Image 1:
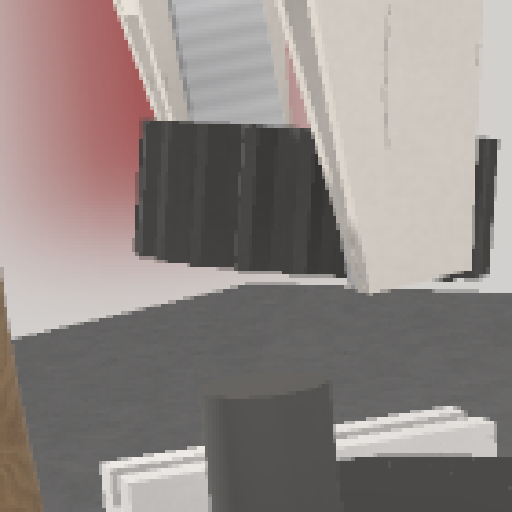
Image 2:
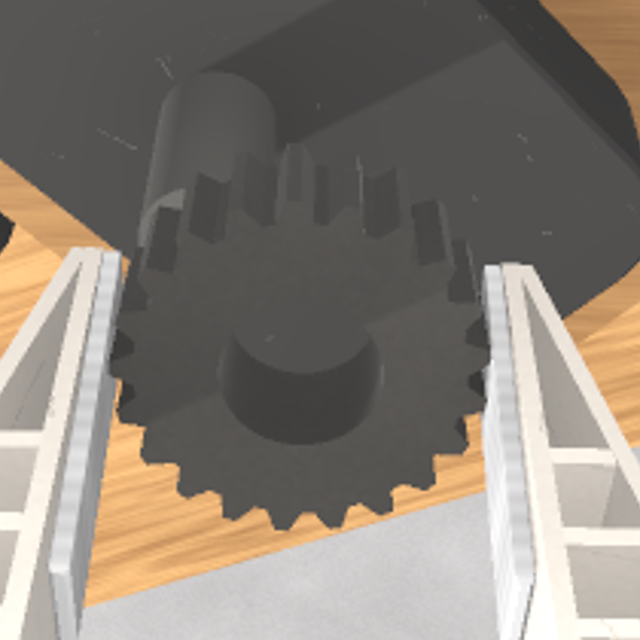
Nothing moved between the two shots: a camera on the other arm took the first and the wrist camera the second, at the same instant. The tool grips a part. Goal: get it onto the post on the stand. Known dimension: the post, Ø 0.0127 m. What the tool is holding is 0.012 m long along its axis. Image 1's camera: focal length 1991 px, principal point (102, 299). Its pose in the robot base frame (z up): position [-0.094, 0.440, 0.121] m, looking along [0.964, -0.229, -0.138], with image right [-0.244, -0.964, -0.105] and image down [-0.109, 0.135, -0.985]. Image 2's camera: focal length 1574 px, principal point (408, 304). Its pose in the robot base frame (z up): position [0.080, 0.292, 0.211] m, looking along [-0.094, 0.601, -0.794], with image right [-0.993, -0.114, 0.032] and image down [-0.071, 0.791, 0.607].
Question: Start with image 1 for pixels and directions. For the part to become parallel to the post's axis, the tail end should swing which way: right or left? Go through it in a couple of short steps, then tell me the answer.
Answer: Leading end at (309, 263)
10 mm back along its center line: (316, 153)
If it were straight, that would be at (299, 153)
The difference has a component of 17.2 px right
At about 11.13 px/mm, that's 17.2 / 11.13 = 1.5 mm
Its tail end leans asin(1.5 / 10) = 9° that way, so its leading end points left
=> left
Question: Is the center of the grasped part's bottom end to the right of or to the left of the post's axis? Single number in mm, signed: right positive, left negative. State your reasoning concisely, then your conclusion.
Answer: Leading end at (309, 263), post at (264, 383)
Gap along the axis ≈ 12.4 mm
Pushed straight on, it lands at (321, 396)
Its miss has a component of 56.3 px right
Scale that way ≈ 10.67 px/mm
Offset = 56.3 / 10.67 = 5.3 mm
=> 5.3
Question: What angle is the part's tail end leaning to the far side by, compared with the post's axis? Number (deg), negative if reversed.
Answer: 3
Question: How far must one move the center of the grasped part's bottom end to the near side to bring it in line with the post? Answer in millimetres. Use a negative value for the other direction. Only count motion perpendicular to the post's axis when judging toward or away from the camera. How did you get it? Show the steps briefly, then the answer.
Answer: Image 1: leading end at (309, 263), post at (264, 383)
Image 2: leading end at (303, 307), post at (203, 241)
Let g be the gap along the axis, d the offset away from image 1's camera, and s the offset to the right in image 1
s ≈ 5.3 mm
In image 1 it looks 10.5 mm out along the axis: 0.98 g + 0.19 d = 10.5
In image 2 it looks 9.6 mm across the axis (right is positive): -0.97 d + 0.26 s = 9.6
Solving: g = 12.4 mm, d = -8.5 mm
=> -8.5
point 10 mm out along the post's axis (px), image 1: (254, 281)
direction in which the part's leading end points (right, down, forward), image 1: [-0.05, 0.99, 0.10]
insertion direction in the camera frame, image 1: [0.10, 0.98, 0.14]
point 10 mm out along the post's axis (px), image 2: (195, 303)
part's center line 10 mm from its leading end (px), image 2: (301, 362)
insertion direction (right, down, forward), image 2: [-0.03, -0.61, 0.79]
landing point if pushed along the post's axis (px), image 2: (305, 229)
